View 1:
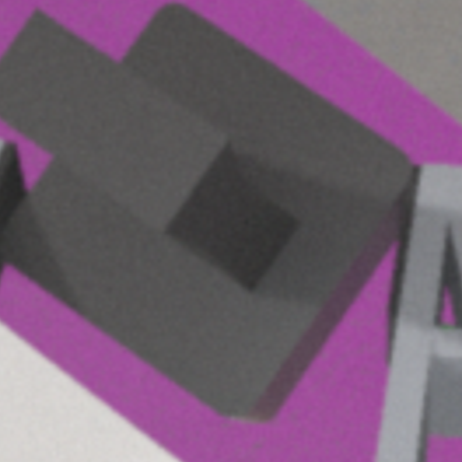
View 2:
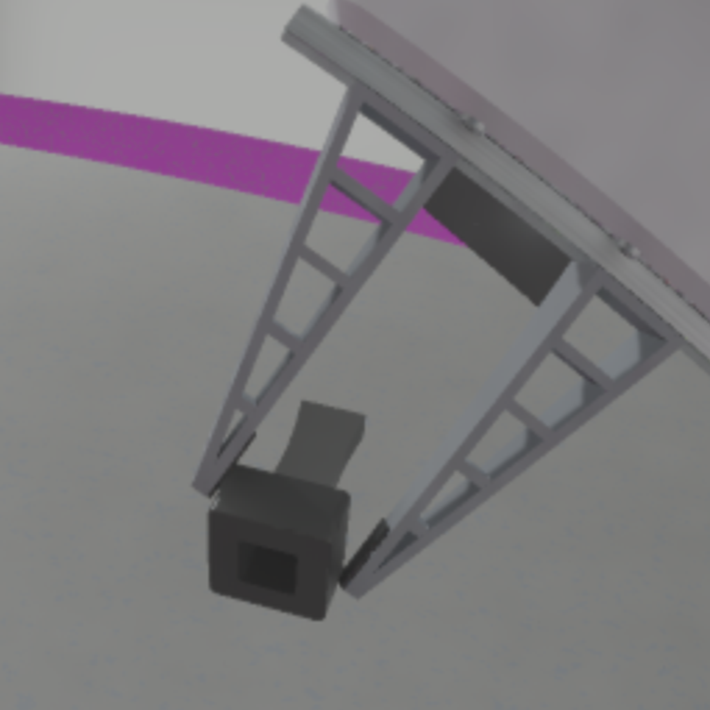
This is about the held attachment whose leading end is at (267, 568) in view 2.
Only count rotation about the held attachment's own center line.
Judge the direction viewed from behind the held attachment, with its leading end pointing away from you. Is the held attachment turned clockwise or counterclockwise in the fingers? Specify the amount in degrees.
clockwise, 30°
